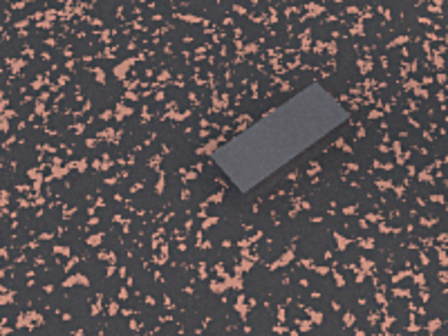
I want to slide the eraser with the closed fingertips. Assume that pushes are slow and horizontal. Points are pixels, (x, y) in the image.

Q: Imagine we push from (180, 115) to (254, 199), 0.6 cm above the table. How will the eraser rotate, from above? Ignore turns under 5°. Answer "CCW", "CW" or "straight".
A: CCW
